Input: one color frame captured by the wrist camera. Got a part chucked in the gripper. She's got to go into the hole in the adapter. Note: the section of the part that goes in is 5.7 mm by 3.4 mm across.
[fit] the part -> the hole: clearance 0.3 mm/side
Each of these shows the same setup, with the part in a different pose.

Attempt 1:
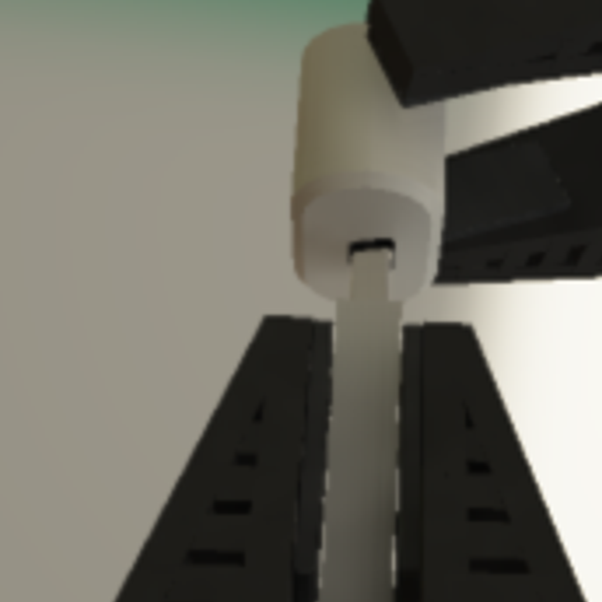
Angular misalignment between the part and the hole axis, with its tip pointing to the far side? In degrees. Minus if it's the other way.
0
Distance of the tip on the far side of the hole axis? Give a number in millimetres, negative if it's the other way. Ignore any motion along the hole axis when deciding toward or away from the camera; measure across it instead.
-0.1
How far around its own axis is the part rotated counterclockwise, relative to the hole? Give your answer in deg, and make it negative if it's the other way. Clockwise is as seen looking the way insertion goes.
0
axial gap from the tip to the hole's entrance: 0.9 mm

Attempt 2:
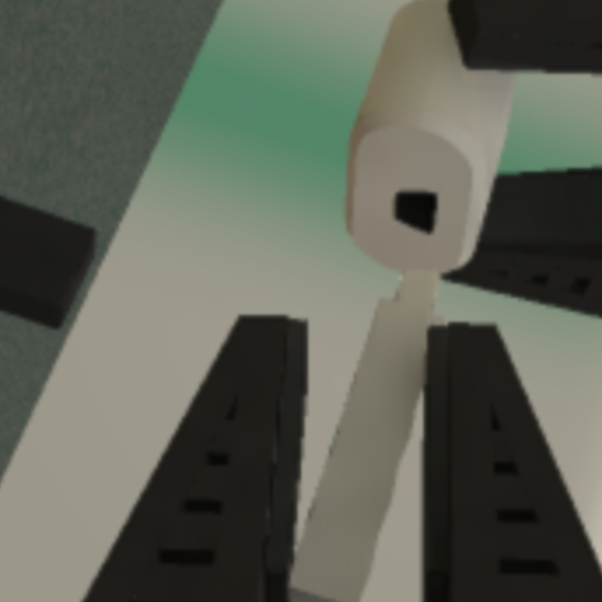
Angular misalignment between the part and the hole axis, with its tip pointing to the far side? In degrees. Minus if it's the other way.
5
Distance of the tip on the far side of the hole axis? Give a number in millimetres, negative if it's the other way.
-2.5
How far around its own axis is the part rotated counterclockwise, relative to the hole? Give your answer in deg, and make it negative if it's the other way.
-8
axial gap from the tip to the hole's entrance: 10.1 mm

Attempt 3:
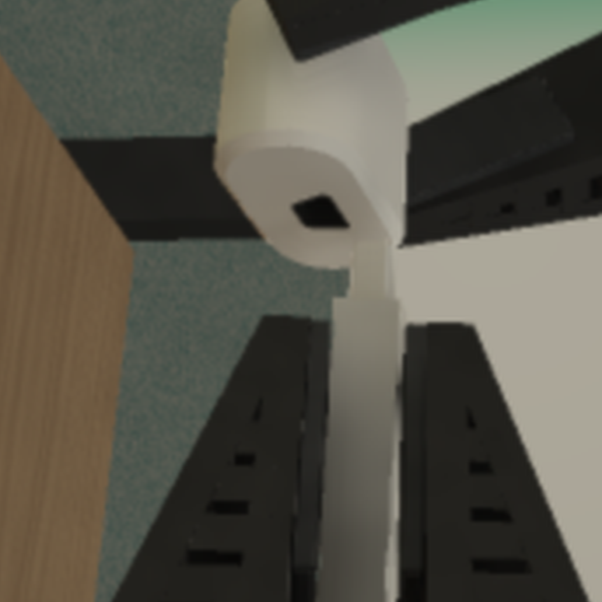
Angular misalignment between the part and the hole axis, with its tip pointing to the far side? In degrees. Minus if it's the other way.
-13
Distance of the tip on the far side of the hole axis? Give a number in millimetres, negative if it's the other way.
-0.8
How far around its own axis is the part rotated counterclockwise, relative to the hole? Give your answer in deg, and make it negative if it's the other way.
-11
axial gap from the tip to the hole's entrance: 3.6 mm

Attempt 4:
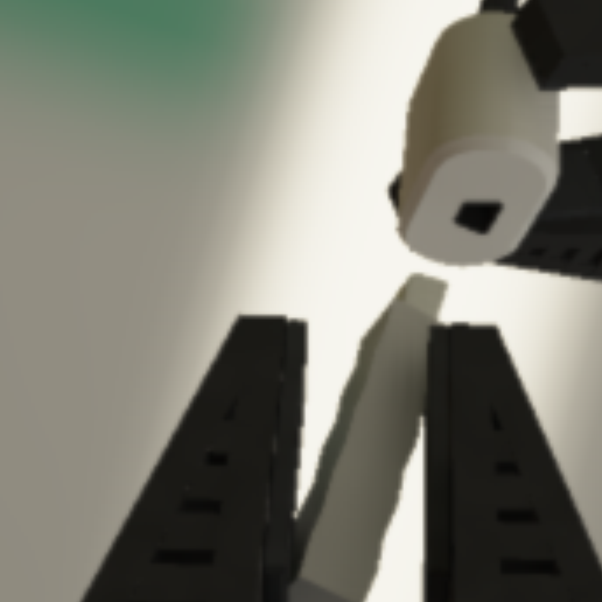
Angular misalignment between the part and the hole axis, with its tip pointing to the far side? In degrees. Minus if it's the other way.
13
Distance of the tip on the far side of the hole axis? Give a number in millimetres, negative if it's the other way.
-10.8
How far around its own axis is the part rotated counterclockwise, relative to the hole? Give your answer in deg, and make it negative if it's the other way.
-10
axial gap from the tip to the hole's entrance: 15.3 mm

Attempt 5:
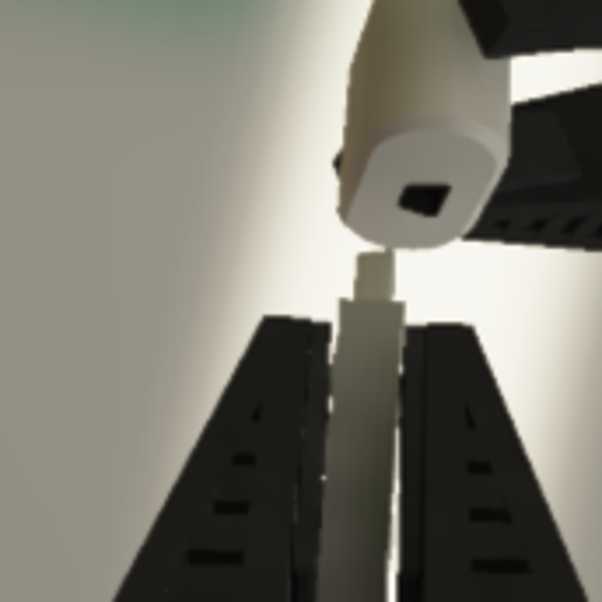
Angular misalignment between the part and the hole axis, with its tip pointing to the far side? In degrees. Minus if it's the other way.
0
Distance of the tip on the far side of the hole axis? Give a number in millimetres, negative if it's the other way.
0.3
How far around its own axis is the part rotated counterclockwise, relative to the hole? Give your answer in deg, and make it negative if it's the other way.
13
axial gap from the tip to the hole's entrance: 6.6 mm
